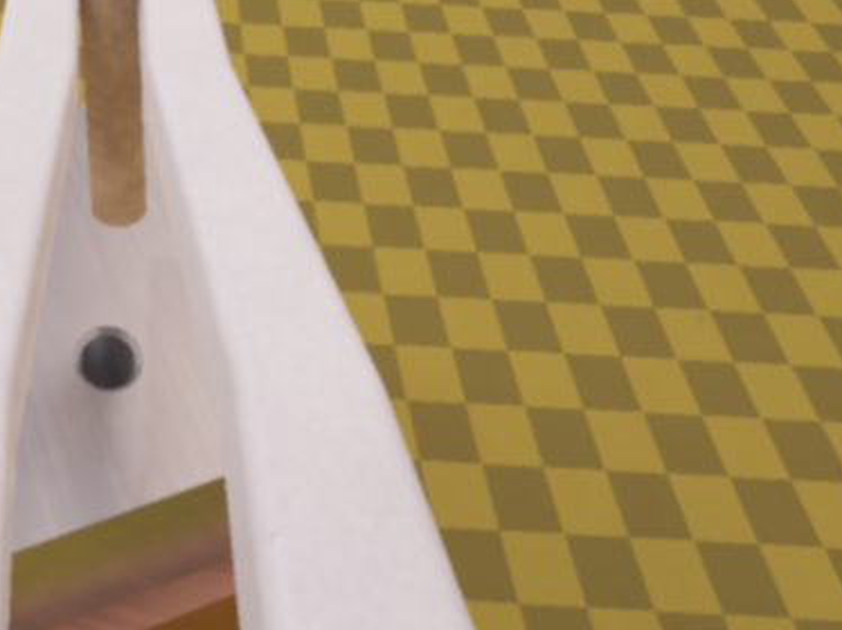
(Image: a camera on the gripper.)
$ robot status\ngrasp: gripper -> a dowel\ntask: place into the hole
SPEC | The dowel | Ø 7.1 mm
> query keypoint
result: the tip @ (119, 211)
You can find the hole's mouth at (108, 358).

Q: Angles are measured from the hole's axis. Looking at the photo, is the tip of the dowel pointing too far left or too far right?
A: It's pointing too far right.
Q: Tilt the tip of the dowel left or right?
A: Left
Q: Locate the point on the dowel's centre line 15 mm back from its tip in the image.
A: (114, 107)
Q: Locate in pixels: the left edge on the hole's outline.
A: (80, 354)
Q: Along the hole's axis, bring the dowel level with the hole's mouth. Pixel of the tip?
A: (111, 301)
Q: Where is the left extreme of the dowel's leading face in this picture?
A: (91, 210)
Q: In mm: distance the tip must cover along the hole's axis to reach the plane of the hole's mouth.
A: 19 mm
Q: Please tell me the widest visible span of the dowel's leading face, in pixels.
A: 56 px
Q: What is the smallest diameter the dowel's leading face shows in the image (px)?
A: 35 px
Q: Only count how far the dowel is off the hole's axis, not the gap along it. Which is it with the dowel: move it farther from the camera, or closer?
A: Move it closer to the camera, 8 mm.
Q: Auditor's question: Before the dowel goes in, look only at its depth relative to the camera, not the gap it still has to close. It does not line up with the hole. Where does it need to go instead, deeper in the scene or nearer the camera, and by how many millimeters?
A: Nearer the camera, 8 mm
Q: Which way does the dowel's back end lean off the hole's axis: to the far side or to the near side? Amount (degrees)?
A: far side, 15°
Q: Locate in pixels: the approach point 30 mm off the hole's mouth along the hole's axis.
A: (121, 207)
